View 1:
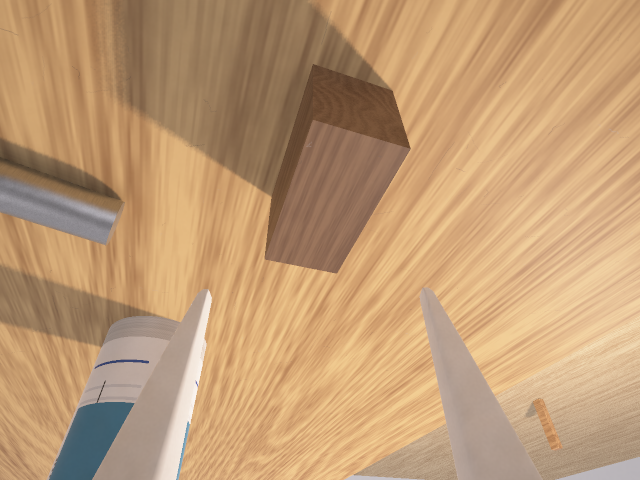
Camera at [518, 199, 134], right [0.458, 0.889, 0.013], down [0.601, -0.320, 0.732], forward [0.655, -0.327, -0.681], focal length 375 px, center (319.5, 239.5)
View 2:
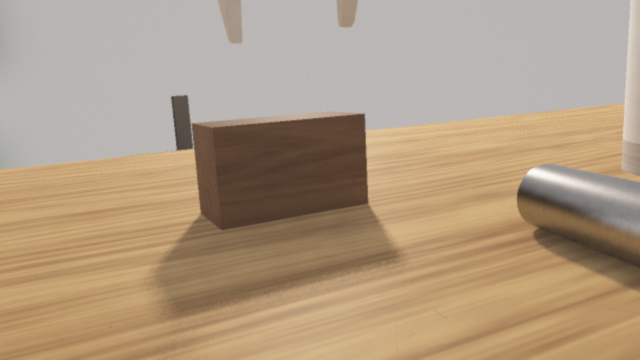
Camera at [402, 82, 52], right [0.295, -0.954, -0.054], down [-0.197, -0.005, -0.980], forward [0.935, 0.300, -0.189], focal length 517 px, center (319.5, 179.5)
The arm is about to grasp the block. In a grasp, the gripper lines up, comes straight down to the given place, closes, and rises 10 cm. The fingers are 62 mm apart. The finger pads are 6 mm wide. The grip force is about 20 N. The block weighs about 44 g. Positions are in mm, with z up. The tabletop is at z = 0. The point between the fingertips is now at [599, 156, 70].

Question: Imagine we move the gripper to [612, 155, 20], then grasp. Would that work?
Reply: Yes

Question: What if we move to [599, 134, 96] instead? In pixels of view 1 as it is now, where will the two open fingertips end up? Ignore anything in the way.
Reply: [125, 399] and [358, 397]

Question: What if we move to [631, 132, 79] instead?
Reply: [209, 379] and [384, 377]

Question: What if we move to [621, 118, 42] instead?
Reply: [182, 289] and [331, 288]

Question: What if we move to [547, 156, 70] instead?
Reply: [41, 162] and [348, 161]

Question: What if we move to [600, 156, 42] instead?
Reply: [226, 227] and [405, 225]

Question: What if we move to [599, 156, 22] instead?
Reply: [233, 189] and [396, 189]
